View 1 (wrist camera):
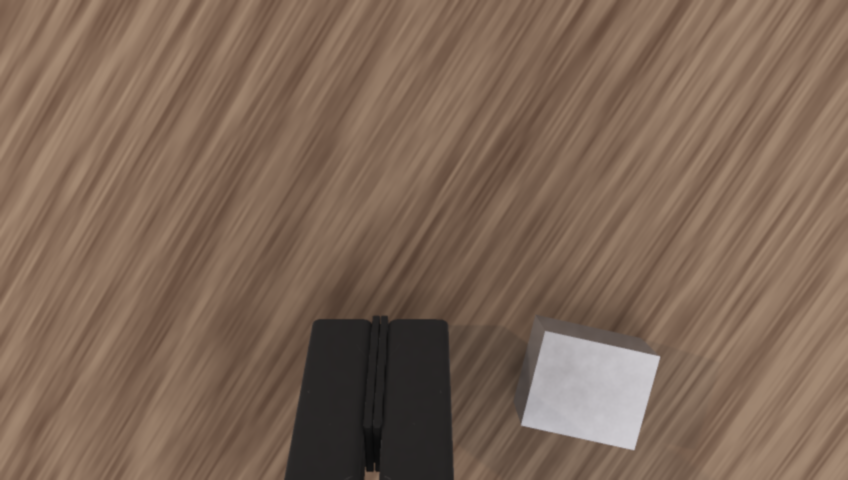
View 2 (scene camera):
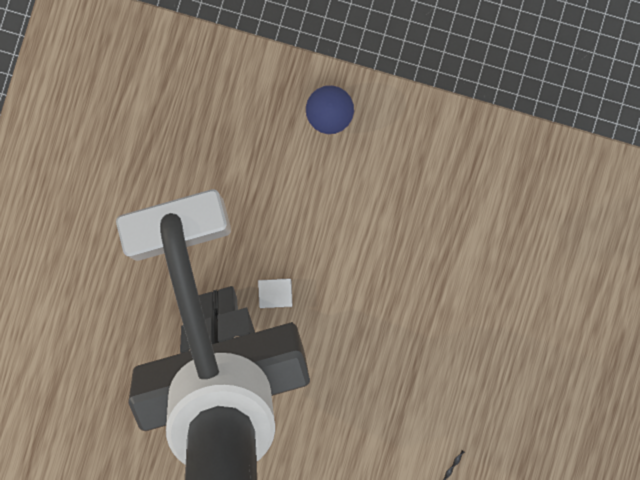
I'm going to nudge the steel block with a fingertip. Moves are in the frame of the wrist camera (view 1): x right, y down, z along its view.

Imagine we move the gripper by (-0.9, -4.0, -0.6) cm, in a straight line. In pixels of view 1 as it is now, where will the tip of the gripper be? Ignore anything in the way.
(339, 161)

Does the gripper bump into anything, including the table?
No

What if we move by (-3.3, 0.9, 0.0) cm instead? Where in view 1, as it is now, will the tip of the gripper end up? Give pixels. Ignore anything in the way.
(239, 375)

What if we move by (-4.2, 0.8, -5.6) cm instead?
(100, 427)
